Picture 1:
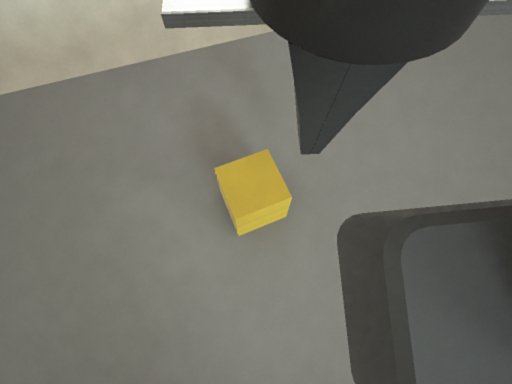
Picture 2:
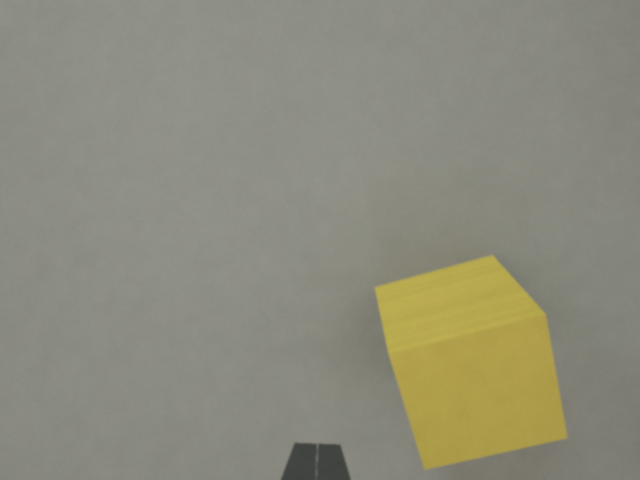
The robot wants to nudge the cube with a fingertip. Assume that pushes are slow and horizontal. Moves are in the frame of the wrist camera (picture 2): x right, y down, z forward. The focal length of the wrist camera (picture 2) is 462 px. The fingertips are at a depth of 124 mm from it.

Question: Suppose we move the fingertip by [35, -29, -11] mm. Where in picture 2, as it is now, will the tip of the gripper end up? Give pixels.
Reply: [458, 363]

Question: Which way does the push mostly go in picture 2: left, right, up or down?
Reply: right

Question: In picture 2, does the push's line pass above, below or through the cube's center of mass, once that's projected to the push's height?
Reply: Above it

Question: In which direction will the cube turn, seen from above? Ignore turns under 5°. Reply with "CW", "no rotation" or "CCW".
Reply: CW

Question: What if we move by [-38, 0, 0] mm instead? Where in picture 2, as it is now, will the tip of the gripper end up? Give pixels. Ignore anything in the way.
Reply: [174, 461]

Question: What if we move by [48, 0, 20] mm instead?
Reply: [471, 430]

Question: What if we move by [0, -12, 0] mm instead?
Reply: [316, 417]

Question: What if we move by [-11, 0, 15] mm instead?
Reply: [280, 437]

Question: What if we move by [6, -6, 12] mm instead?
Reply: [337, 423]

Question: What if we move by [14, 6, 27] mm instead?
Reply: [360, 440]

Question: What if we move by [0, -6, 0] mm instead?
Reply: [316, 440]
